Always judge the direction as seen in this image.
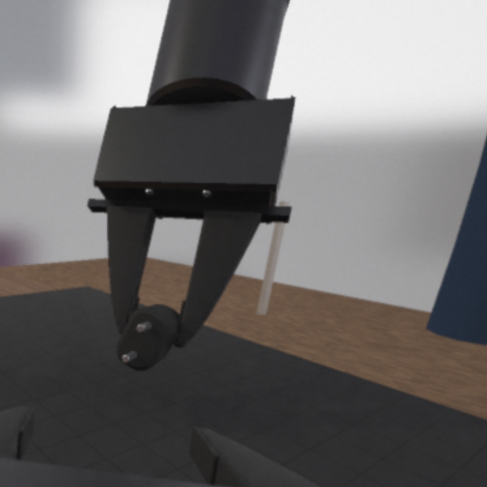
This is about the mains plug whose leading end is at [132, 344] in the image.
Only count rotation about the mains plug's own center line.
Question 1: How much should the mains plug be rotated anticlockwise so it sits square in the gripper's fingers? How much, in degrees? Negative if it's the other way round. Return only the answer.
17.9
